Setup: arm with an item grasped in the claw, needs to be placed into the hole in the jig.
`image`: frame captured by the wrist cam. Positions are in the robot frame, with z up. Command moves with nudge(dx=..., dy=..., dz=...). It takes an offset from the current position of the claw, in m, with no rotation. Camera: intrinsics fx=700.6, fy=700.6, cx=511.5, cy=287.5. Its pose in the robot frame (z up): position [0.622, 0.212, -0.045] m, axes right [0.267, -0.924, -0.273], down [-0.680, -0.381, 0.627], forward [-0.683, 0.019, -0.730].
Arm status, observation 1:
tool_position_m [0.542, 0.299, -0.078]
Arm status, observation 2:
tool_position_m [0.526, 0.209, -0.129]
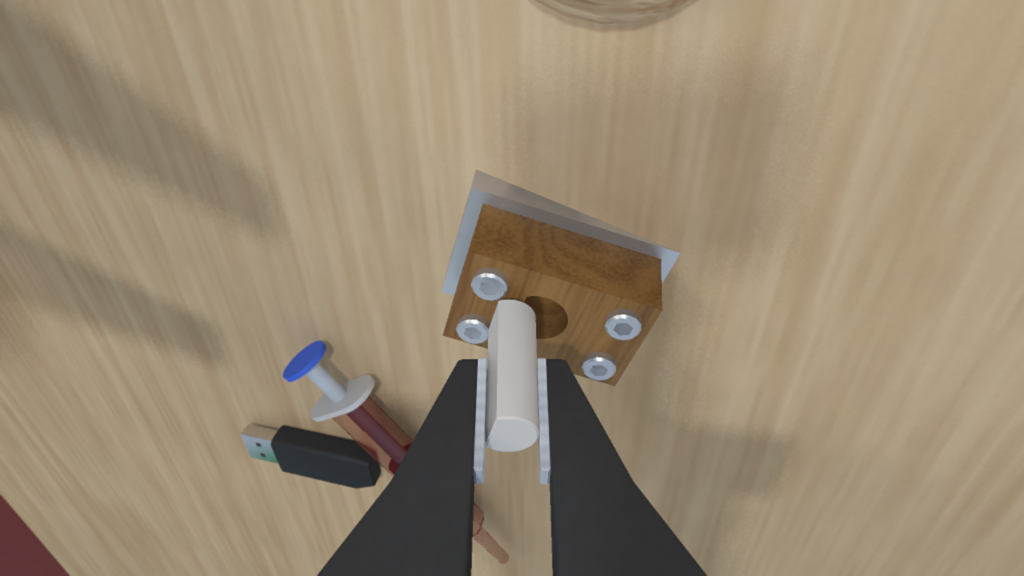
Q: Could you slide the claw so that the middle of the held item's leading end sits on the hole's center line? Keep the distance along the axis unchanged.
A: nudge(dx=0.000, dy=-0.006, dz=-0.001)
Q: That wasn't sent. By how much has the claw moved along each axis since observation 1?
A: [-0.016, -0.090, -0.051]
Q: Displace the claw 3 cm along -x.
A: nudge(dx=-0.030, dy=0.000, dz=0.000)
